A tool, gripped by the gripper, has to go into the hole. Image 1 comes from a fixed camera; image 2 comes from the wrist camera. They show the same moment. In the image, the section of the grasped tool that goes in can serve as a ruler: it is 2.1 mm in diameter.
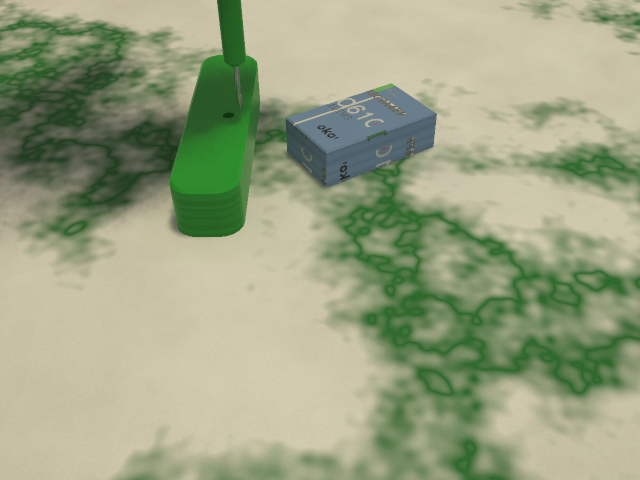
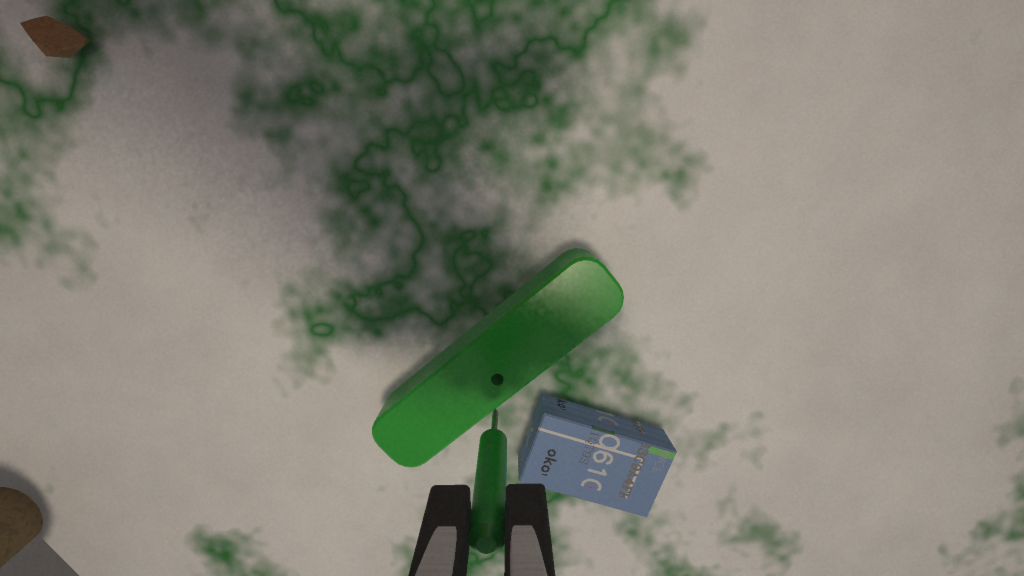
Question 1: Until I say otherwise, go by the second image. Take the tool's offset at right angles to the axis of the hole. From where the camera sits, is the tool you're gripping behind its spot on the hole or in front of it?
Behind
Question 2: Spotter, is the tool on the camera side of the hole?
No
